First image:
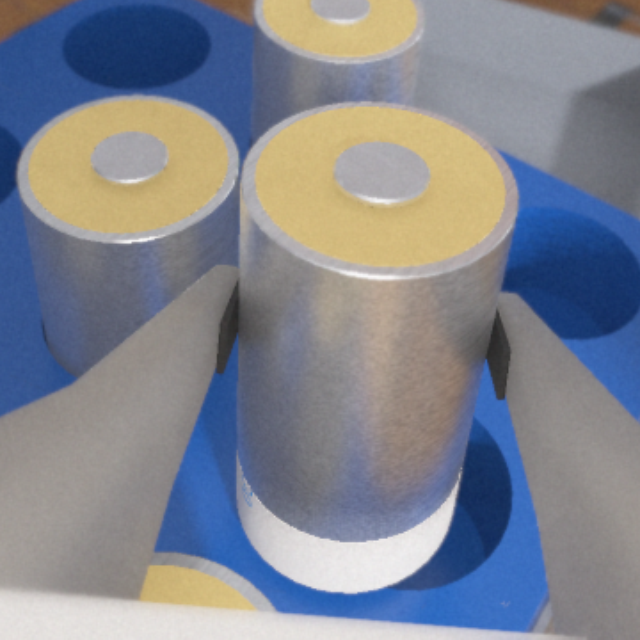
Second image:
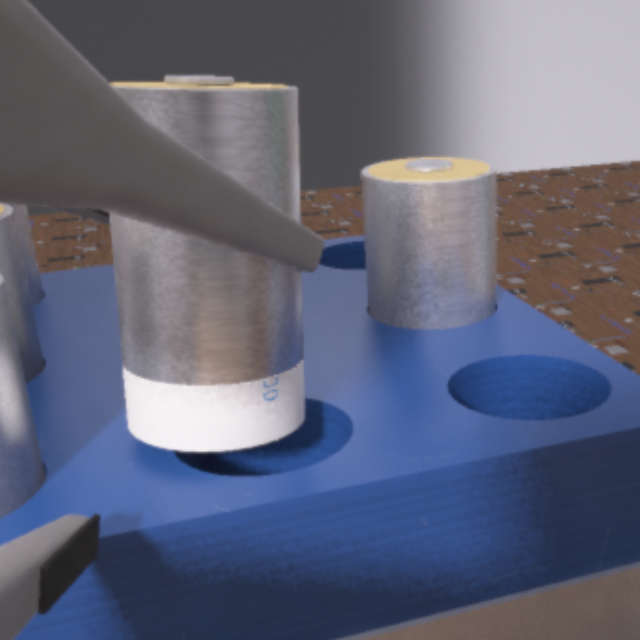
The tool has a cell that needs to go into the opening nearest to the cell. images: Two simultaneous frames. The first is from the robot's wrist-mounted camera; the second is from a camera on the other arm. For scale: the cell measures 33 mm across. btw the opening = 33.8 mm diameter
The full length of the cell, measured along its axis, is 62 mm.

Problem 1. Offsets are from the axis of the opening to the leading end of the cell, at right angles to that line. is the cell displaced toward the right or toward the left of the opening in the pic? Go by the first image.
toward the left
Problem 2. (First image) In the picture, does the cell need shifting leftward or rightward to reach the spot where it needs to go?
It needs shifting rightward.
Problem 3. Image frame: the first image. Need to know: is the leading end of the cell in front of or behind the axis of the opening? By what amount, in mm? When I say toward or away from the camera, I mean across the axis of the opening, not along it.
4.0 mm in front
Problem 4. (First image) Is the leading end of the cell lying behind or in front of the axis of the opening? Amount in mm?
4.0 mm in front
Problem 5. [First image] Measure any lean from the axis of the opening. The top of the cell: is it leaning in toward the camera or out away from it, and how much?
Out away from the camera, 5 degrees
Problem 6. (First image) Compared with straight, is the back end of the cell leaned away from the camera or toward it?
Away from the camera
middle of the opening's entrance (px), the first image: (405, 481)
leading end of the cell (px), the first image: (345, 489)
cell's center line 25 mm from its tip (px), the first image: (358, 380)
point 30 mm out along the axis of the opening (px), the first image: (430, 366)
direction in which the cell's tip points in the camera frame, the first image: [-0.10, 0.82, 0.56]
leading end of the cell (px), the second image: (218, 419)
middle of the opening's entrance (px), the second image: (263, 432)
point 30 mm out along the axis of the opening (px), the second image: (248, 279)
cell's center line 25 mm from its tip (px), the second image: (211, 291)
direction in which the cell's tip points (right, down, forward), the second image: [-0.02, 0.94, 0.33]
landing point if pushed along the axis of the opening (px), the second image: (219, 426)
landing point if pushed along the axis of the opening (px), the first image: (345, 494)
